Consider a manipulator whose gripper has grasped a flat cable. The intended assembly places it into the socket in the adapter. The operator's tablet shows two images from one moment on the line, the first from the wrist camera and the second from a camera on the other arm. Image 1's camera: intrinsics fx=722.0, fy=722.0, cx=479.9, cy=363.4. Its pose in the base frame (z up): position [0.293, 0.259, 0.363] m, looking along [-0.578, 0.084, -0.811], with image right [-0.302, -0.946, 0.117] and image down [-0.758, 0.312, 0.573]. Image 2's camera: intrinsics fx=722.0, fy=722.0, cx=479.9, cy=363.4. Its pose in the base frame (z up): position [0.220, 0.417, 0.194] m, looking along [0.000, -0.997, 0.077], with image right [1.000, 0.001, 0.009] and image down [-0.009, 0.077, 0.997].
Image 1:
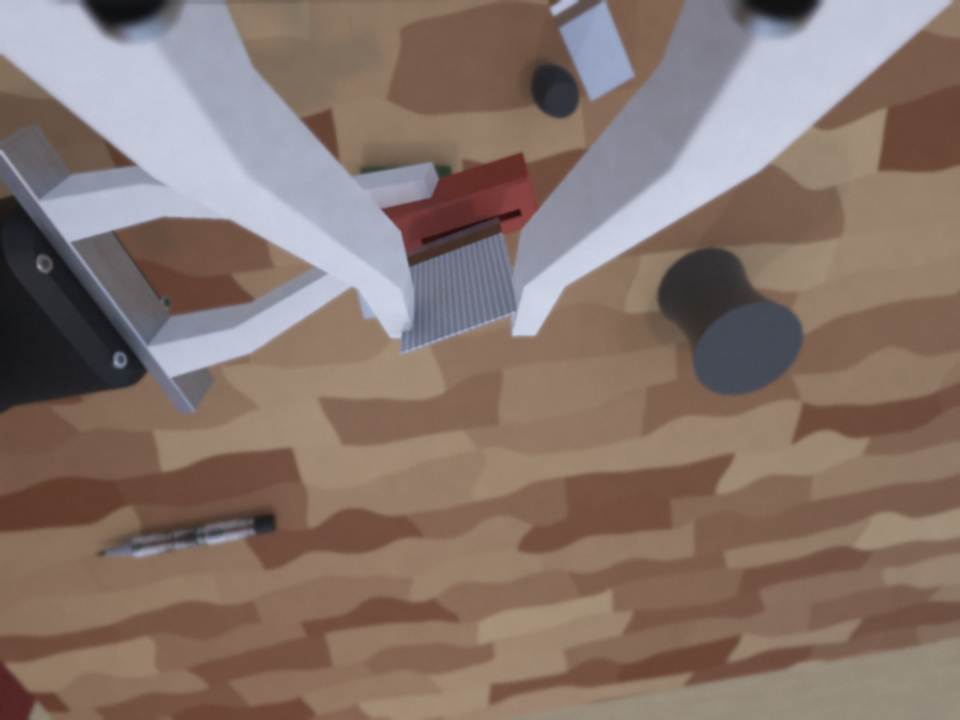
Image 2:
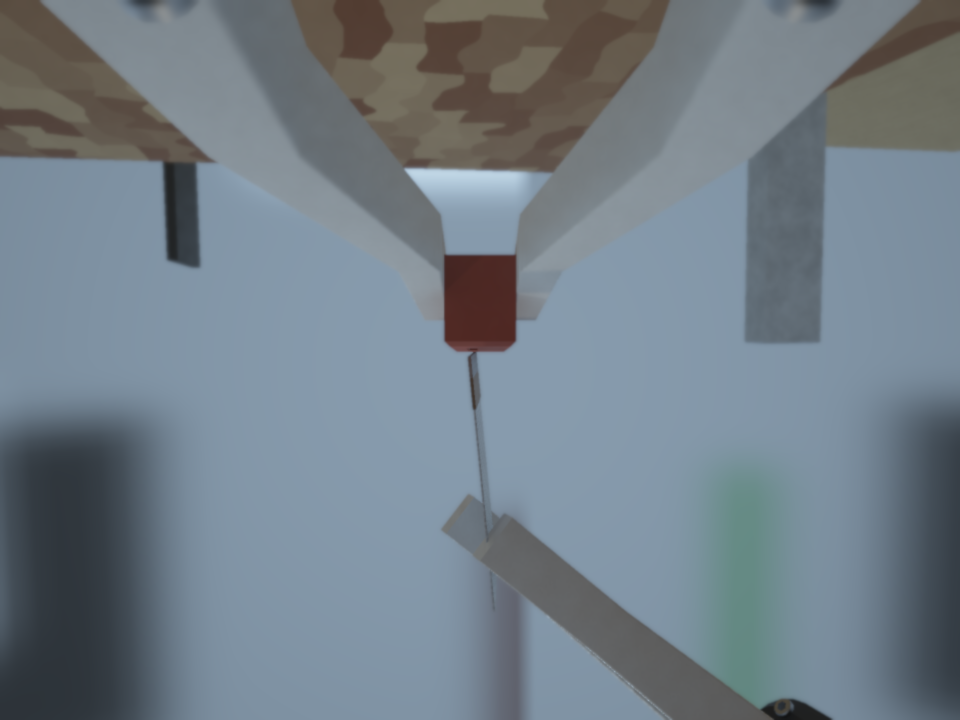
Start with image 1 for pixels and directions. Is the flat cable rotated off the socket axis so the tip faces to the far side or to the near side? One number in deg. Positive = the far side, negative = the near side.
6
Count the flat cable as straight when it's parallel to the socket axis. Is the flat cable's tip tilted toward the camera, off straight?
No.
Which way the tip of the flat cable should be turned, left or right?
It should be turned to the right.
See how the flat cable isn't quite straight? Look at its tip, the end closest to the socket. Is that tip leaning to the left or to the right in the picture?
Left
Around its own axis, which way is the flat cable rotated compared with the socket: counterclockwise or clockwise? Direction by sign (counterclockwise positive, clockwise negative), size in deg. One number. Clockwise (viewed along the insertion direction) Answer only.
2
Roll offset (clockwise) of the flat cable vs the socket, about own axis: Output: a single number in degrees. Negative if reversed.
-2
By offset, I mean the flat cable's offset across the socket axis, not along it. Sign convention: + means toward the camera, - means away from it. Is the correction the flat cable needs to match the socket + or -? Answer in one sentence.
The correction is +.
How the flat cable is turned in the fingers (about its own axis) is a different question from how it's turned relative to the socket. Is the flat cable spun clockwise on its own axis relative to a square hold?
no
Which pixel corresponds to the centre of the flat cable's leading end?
[452, 235]
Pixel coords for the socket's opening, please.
[470, 227]
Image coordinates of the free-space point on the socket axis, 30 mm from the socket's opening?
[474, 293]
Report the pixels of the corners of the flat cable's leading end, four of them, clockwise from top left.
[407, 251], [496, 217], [497, 219], [408, 253]
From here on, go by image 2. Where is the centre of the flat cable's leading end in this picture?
[472, 354]
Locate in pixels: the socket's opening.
[473, 350]
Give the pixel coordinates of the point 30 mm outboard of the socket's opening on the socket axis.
[473, 493]
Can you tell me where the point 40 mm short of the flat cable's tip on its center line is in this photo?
[491, 547]
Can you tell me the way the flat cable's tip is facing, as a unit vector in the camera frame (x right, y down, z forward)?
[-0.10, -0.99, -0.05]
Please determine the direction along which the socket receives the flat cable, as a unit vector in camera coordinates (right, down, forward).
[0.00, -1.00, 0.01]
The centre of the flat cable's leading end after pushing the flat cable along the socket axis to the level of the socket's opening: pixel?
[472, 349]
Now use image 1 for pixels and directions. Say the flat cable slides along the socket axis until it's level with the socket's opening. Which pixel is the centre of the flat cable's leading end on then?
[452, 233]
